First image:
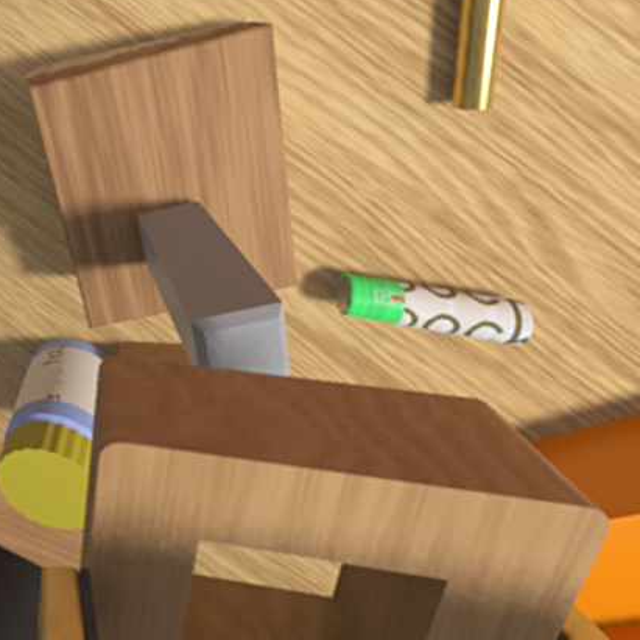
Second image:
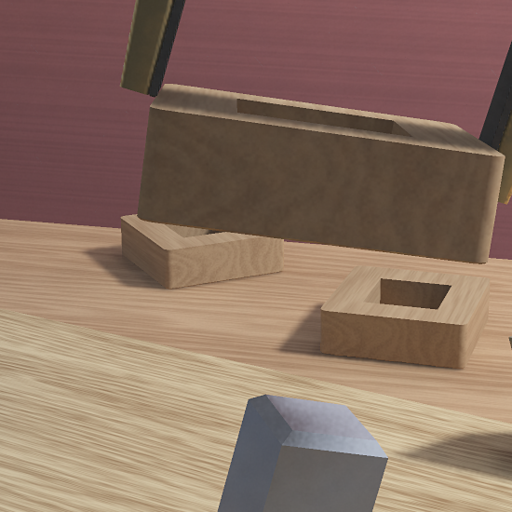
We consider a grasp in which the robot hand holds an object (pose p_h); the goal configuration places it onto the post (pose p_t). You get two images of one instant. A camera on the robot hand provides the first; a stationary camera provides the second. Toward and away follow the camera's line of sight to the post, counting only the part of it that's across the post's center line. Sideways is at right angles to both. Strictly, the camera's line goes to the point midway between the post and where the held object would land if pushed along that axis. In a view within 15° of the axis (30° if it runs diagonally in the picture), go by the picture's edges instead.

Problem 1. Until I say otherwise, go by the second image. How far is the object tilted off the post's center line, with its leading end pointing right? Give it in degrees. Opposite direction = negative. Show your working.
Leading end at (306, 215)
10 mm back along its center line: (315, 153)
If it were straight, that would be at (323, 155)
The difference has a component of 8.2 px left
At about 6.32 px/mm, that's 8.2 / 6.32 = 1.3 mm
Its rear end leans asin(1.3 / 10) = 7° that way, so its leading end points right
Answer: 7
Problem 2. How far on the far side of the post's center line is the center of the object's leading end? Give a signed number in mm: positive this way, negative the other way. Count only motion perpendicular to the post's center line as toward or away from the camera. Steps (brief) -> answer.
The second image: leading end at (306, 215), post at (320, 417)
The first image: leading end at (256, 517), post at (245, 354)
Let g be the gap along the axis, d the offset away from the second image's camera, and s the offset to the right in the second image
s ≈ -11.1 mm
In the second image it looks 30.3 mm out along the axis: 0.95 g + 0.32 d + 0.01 s = 30.3
In the first image it looks 20.3 mm out along the axis: 0.69 g - 0.54 d + 0.48 s = 20.3
Solving: g = 33.6 mm, d = -4.6 mm
Answer: -4.6
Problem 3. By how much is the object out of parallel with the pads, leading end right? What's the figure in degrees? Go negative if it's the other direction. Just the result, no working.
9
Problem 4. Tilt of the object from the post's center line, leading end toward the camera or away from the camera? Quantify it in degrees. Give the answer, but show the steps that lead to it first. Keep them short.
Leading end at (306, 215)
10 mm back along its center line: (315, 153)
If it were straight, that would be at (323, 155)
The difference has a component of 0.3 px away from the camera
At about 0.94 px/mm, that's 0.3 / 0.94 = 0.3 mm
Its rear end leans asin(0.3 / 10) = 2° that way, so its leading end points toward the camera
Answer: 2° toward
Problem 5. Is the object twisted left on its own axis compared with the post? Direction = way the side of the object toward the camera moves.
yes
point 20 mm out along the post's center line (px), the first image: (292, 431)
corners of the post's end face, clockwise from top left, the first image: (204, 332), (278, 317), (285, 375), (214, 389)
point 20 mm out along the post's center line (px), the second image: (352, 306)
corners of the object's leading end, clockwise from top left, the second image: (154, 173), (440, 211), (490, 266), (135, 220)
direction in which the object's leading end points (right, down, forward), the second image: [-0.15, 0.97, 0.19]
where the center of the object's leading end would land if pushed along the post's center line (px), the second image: (253, 407)
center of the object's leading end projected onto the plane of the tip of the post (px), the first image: (189, 364)
